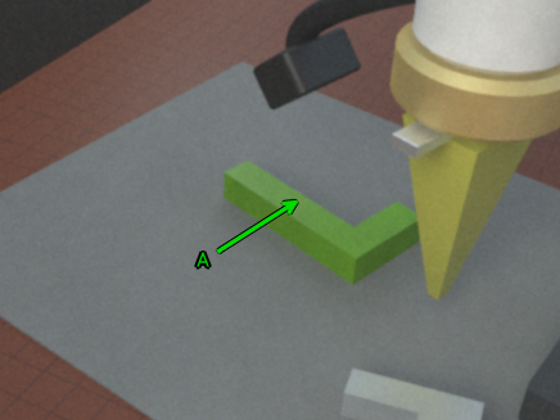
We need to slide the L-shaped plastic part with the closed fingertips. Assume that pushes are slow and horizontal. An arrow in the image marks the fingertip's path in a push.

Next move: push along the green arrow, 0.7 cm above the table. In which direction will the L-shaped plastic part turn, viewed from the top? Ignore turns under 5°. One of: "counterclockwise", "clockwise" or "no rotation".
clockwise

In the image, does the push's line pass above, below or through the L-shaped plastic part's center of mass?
Above it

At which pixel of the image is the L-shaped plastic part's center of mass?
[320, 223]

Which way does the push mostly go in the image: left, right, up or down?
right

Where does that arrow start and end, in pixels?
From [218, 250] to [295, 202]
